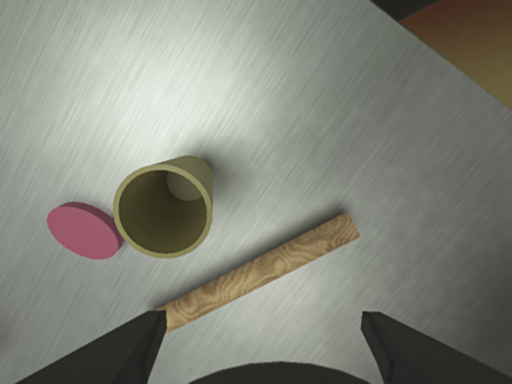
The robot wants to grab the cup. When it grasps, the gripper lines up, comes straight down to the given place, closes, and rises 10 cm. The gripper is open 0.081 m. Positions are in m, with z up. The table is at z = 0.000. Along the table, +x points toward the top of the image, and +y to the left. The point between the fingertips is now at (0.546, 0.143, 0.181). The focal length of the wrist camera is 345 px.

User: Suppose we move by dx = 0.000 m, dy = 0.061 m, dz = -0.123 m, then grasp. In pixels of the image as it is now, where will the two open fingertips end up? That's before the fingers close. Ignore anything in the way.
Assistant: (124, 219) and (231, 220)

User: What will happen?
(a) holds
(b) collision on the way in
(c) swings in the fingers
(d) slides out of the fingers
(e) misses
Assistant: a

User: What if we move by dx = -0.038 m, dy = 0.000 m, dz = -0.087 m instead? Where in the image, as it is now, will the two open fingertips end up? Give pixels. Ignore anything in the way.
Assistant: (200, 289) and (317, 290)

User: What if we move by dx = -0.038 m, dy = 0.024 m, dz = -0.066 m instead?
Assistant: (156, 308) and (285, 308)

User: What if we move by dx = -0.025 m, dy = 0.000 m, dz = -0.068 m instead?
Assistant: (195, 287) and (324, 287)
